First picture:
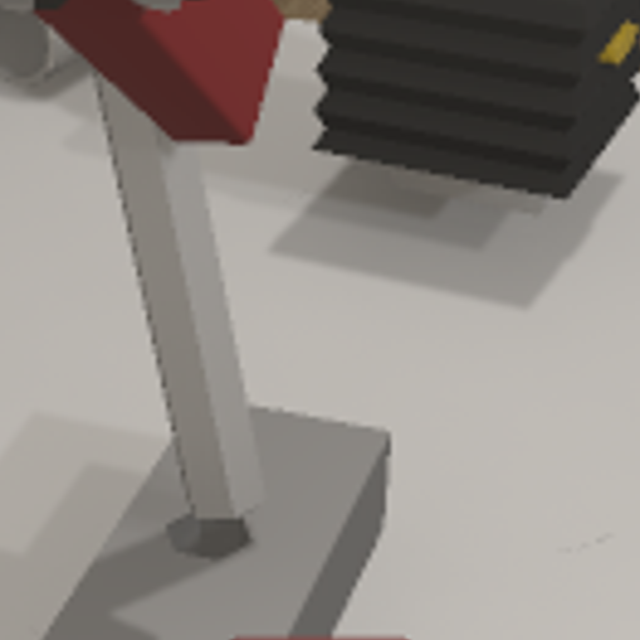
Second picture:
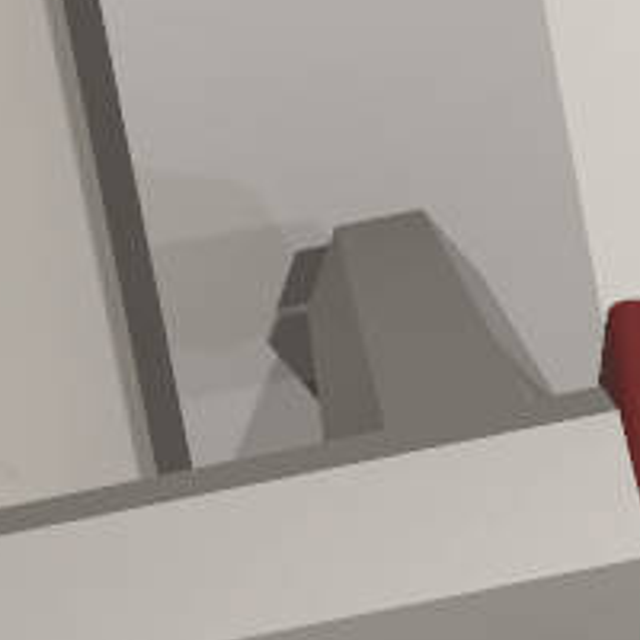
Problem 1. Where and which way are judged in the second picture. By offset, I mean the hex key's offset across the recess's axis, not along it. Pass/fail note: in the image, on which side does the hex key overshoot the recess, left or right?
Right
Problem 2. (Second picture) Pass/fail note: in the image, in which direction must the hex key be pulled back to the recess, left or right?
Left
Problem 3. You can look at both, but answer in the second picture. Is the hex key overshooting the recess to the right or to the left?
right
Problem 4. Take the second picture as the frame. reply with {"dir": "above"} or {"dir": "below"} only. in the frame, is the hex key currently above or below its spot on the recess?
{"dir": "above"}
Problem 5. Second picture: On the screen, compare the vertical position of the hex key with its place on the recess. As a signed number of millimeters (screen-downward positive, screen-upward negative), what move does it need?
+2 mm
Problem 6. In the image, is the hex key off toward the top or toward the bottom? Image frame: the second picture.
Top
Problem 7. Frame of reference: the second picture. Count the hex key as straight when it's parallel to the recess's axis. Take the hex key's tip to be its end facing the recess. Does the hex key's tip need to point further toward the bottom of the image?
Yes
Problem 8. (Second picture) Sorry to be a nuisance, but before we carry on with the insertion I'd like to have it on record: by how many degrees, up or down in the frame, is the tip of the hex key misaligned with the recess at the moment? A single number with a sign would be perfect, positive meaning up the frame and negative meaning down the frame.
+2.7°
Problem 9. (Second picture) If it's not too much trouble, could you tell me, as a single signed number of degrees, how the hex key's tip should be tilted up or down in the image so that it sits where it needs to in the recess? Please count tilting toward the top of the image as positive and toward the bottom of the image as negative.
-2.7°
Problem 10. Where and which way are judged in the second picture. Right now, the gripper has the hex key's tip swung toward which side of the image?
Right
